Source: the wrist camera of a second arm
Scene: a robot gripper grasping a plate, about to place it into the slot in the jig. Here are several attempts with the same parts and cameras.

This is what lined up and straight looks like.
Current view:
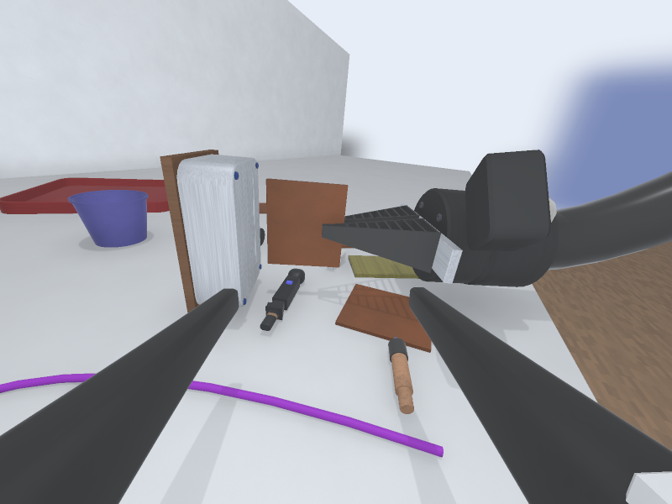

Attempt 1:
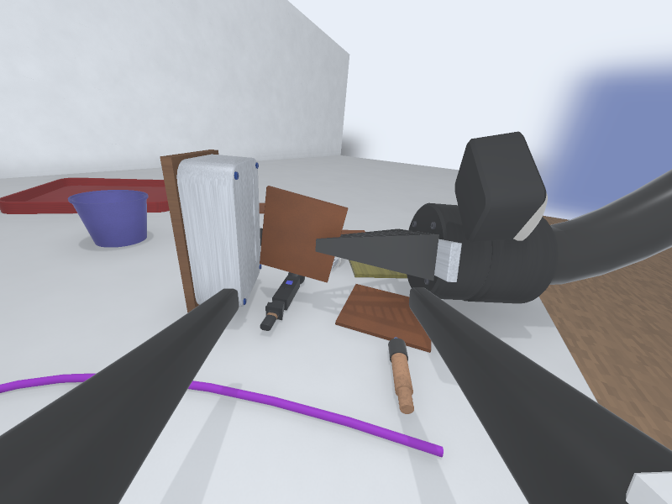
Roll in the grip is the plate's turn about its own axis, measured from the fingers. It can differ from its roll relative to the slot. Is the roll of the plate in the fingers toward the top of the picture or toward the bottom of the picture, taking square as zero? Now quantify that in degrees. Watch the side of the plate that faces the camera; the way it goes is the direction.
down, 26 degrees
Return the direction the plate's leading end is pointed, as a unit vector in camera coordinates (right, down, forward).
[-0.96, -0.27, 0.00]
